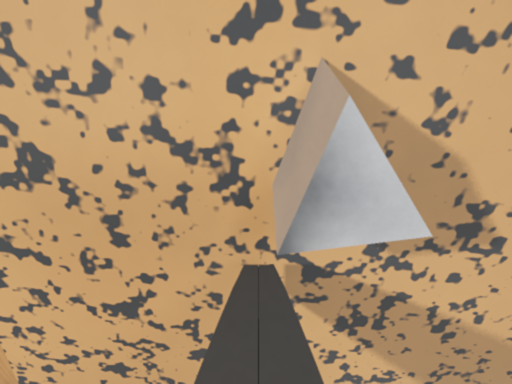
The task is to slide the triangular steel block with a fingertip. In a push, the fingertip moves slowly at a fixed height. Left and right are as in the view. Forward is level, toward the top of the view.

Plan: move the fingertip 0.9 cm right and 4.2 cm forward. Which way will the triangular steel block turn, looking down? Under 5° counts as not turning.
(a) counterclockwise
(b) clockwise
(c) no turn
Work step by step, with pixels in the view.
The push goes from (259, 277) to (292, 176).
In the view, it goes mostly up.
The center of mass is at (337, 168). Projected to the push's height, it's at (332, 156).
The push's line passes left of the center of mass.
Pushing up, left of the center of mass, turns it clockwise.
Answer: b
